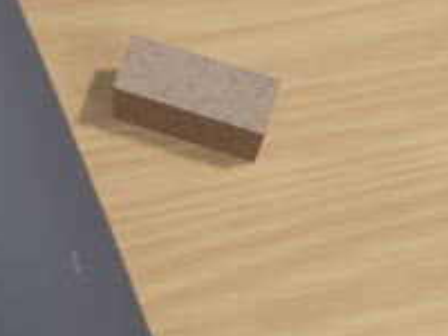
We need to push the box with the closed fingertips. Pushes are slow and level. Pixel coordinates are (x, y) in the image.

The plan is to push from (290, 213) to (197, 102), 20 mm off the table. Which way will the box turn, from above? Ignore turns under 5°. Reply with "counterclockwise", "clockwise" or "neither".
counterclockwise
